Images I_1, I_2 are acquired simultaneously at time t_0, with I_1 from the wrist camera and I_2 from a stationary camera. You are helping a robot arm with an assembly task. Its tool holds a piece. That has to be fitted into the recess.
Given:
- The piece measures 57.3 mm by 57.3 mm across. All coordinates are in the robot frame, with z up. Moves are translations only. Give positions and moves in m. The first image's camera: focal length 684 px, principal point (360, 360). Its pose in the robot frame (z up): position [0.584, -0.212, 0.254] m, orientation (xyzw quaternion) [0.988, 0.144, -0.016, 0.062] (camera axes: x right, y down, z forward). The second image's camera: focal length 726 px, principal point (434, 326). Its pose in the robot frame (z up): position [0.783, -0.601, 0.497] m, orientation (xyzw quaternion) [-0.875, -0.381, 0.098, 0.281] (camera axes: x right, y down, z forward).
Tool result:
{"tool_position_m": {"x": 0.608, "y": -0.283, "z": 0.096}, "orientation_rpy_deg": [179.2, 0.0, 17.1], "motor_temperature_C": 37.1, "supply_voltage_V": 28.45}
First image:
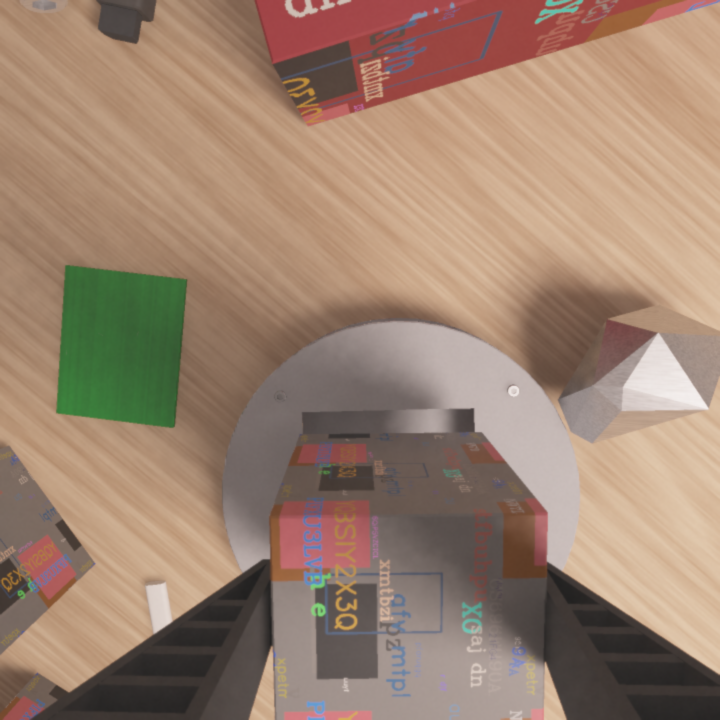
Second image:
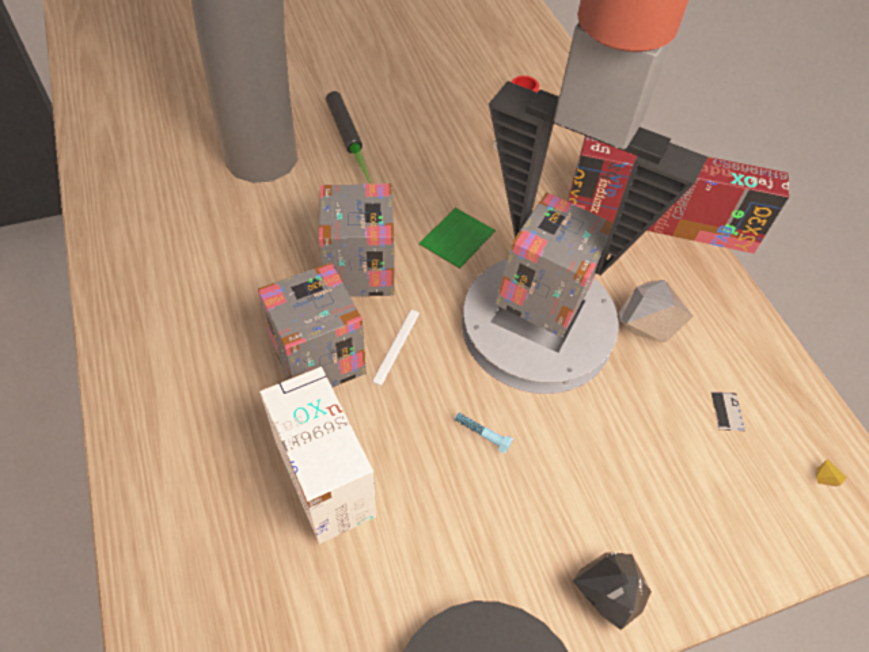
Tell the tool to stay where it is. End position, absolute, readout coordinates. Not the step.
{"x": 0.608, "y": -0.283, "z": 0.096}
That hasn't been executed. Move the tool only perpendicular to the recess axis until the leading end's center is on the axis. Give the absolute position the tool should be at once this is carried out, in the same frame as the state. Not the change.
{"x": 0.607, "y": -0.282, "z": 0.096}
